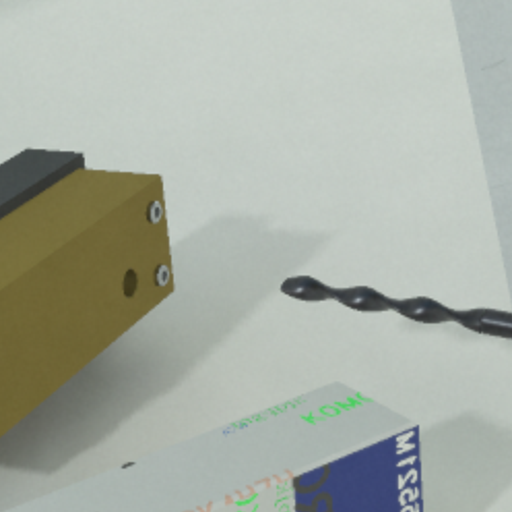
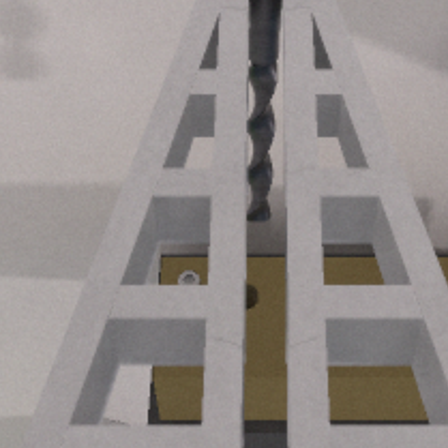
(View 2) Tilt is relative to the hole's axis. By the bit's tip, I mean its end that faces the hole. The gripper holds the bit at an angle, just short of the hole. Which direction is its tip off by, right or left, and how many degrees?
Left, 2 degrees

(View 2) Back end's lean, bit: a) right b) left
a

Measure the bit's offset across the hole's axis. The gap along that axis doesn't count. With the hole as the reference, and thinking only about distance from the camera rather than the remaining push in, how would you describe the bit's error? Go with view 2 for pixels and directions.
Closer to the camera than the target

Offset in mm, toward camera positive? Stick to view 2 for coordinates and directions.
4 mm

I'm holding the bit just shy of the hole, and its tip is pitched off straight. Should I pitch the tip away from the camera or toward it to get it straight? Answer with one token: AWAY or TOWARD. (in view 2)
AWAY

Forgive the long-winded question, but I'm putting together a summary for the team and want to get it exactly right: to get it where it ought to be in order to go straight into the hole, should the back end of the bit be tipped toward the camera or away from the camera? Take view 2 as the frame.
Toward

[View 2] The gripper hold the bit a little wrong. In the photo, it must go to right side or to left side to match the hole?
Left side

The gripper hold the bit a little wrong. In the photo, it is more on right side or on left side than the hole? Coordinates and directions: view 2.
Right side
